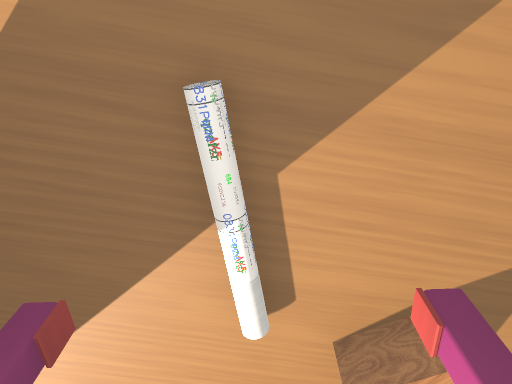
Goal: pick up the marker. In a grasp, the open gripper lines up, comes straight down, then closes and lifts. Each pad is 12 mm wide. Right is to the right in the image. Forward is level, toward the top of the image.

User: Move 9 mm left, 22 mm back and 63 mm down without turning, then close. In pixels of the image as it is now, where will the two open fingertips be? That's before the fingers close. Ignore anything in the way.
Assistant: [125, 254] and [335, 246]

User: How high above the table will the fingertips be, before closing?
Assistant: 15 mm

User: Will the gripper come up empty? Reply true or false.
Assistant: true
